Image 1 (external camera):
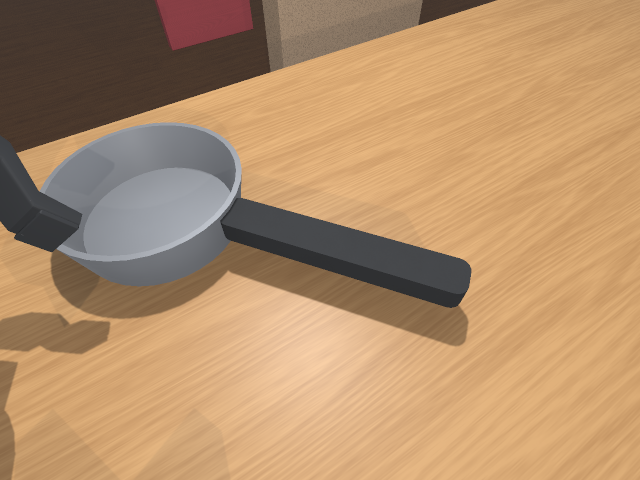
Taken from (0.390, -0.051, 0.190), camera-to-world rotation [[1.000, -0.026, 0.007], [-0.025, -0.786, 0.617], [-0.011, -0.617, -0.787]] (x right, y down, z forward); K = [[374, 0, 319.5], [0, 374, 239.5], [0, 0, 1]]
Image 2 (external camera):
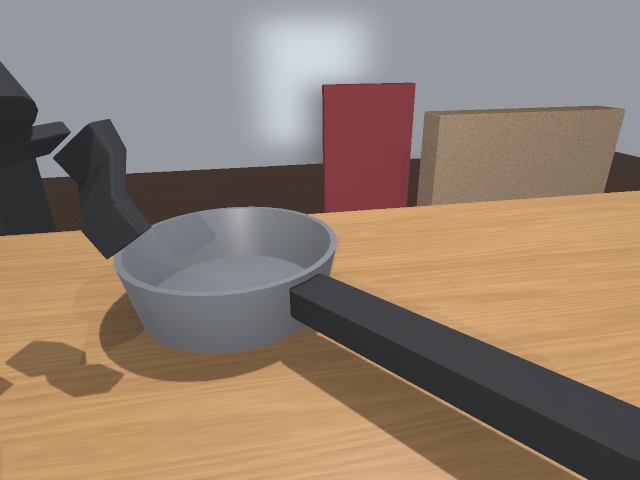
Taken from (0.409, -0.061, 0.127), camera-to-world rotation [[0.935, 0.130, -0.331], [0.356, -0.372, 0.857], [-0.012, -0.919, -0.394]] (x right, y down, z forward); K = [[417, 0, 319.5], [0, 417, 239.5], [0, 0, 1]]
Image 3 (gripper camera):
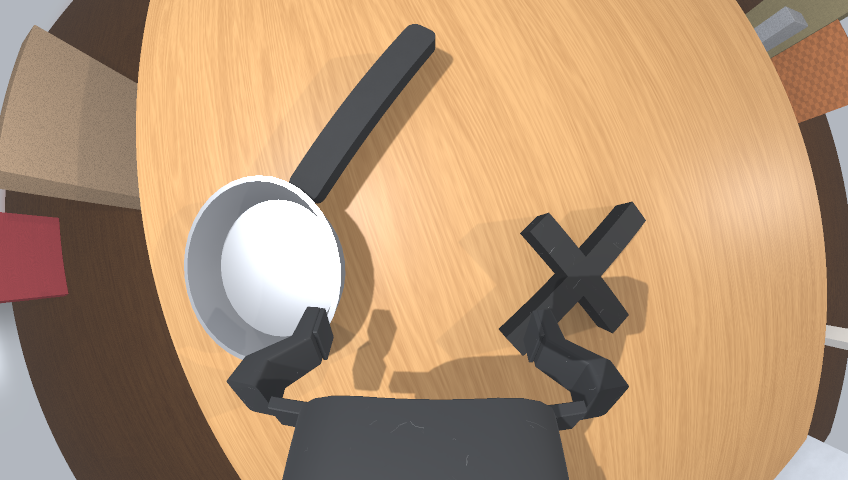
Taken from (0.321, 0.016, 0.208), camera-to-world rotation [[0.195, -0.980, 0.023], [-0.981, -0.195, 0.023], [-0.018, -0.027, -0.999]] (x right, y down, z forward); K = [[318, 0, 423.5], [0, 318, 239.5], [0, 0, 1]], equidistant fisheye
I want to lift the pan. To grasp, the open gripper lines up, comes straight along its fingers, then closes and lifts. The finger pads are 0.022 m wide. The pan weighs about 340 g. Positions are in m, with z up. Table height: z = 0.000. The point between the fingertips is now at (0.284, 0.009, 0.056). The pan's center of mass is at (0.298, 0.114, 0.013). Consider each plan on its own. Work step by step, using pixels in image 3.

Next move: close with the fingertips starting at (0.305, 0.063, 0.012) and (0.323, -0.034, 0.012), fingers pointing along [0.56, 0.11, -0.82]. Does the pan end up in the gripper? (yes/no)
Open fingertips: (350, 258) and (508, 260)
Their height above the table: 0.012 m
Way in: a finger hits the pan at (334, 311).
Answer: no

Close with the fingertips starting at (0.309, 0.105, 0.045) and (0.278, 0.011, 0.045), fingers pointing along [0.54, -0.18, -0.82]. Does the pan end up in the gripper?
Open fingertips: (268, 238) and (421, 331)
Their height above the table: 0.045 m
Way in: clear.
Between the pads: nothing. They close 0.004 m short of it.
Answer: No
